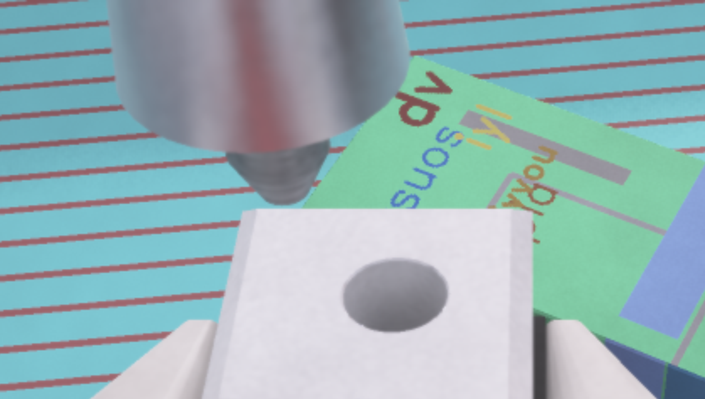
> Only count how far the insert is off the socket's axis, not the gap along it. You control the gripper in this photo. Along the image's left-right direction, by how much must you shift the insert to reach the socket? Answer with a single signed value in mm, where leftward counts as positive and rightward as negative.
-8 mm
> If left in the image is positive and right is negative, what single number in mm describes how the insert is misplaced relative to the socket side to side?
+8 mm
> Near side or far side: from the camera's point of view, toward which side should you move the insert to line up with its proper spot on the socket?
Far side
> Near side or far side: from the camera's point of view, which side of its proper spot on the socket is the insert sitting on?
Near side
